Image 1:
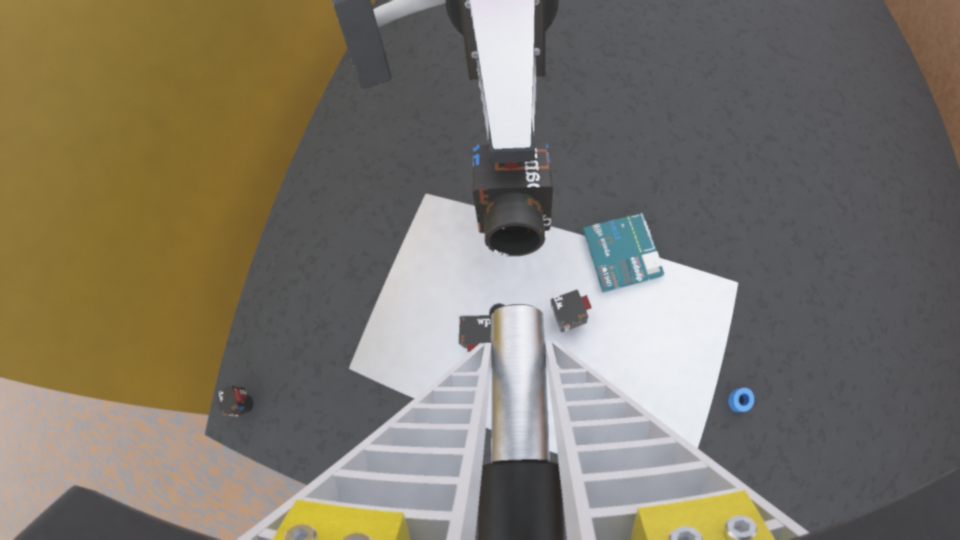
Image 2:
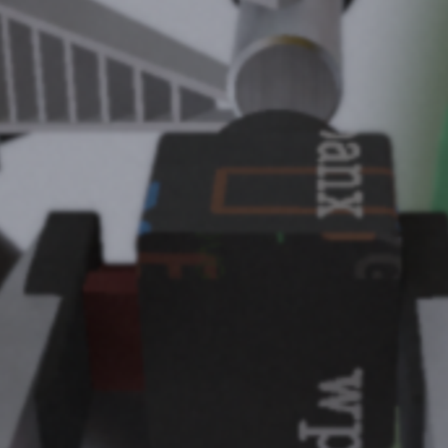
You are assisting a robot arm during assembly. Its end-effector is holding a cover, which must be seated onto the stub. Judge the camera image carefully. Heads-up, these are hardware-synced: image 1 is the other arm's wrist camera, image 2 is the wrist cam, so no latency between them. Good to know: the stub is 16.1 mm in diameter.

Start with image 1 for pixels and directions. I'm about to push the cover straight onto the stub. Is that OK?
Yes. It's lined up and straight, so push it straight on.
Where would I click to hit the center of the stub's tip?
(517, 313)
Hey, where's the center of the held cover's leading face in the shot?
(514, 240)
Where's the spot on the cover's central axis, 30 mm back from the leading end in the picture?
(512, 175)
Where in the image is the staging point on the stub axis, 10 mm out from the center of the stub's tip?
(516, 285)
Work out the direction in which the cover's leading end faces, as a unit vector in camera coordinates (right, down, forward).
[-0.01, 0.86, -0.51]
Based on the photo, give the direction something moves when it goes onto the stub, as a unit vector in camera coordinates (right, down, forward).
[-0.01, 0.86, -0.51]
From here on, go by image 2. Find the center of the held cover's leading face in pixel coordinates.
(279, 185)
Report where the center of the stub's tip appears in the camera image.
(285, 91)
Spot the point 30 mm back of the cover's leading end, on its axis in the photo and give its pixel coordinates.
(271, 324)
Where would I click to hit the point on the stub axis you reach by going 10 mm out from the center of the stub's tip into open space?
(283, 123)
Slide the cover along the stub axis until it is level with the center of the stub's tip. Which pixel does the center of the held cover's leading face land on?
(285, 91)
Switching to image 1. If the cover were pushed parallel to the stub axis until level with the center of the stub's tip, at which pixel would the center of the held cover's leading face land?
(517, 313)
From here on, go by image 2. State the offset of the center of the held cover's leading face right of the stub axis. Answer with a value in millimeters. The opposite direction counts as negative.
0.0
